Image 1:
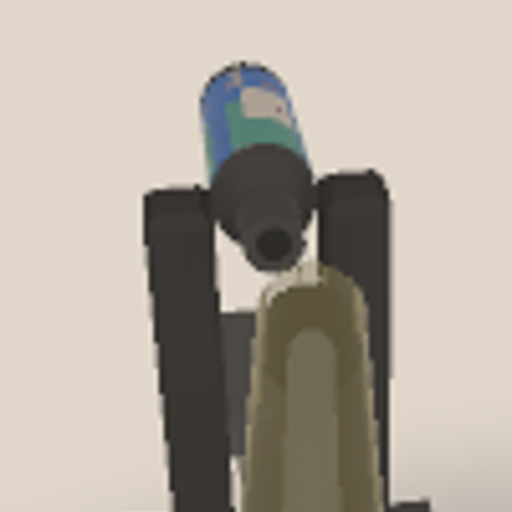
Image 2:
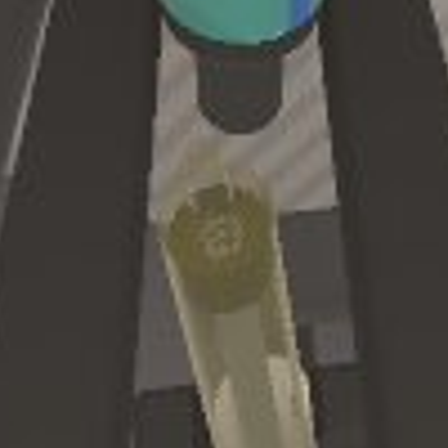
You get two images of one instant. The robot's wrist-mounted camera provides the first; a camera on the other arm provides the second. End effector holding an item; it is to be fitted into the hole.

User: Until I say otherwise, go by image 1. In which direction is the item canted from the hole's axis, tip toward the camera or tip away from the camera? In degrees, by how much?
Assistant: 3.1 degrees away
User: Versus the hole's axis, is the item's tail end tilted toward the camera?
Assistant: yes
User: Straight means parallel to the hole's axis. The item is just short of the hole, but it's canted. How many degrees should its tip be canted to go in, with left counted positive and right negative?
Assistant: +6.4°
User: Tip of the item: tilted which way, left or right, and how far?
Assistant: 6.4° to the right
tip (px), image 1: (311, 272)
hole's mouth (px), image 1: (274, 244)
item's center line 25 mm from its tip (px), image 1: (311, 355)
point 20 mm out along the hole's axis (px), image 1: (287, 305)
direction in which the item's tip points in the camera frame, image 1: [0.00, -0.27, 0.96]
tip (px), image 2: (201, 153)
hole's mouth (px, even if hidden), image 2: (239, 96)
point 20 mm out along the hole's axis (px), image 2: (238, 200)
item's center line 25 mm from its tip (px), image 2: (225, 264)
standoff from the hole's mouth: 11.2 mm
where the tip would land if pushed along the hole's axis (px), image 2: (201, 93)
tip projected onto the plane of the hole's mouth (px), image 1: (302, 239)
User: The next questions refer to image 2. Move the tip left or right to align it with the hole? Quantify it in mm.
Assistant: 4.5 mm right
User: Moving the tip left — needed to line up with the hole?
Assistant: no
